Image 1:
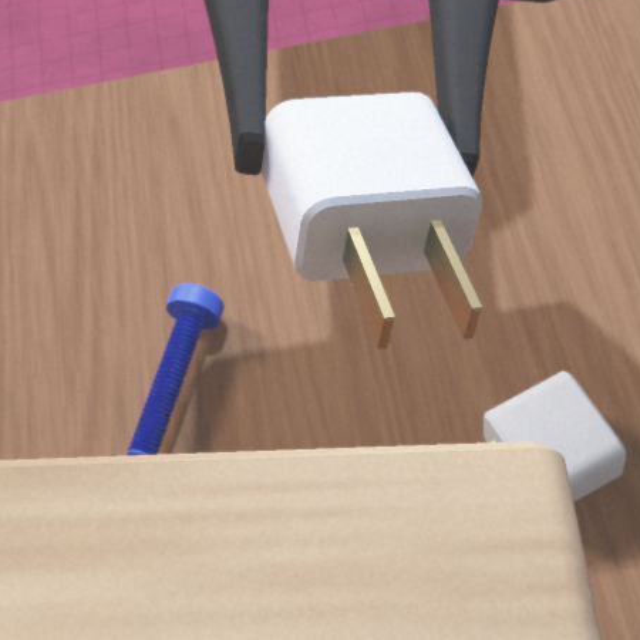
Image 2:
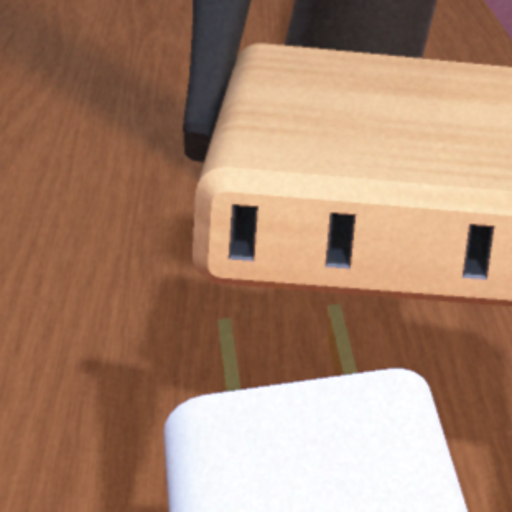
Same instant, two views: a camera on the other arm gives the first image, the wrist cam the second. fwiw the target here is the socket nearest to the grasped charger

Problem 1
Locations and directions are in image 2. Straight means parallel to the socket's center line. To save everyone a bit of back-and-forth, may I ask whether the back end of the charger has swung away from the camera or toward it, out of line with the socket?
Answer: Away
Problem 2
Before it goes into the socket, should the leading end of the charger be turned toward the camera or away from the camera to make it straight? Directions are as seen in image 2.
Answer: away
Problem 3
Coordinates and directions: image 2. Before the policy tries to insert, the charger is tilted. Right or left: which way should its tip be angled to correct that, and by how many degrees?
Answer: Right, 11.9 degrees
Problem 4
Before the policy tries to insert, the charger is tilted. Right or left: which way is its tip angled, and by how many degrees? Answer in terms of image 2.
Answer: Left, 11.9 degrees
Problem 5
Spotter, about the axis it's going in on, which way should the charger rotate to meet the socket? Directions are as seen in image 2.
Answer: Clockwise
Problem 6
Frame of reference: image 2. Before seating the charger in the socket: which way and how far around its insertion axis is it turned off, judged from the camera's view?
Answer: counterclockwise 6.4°
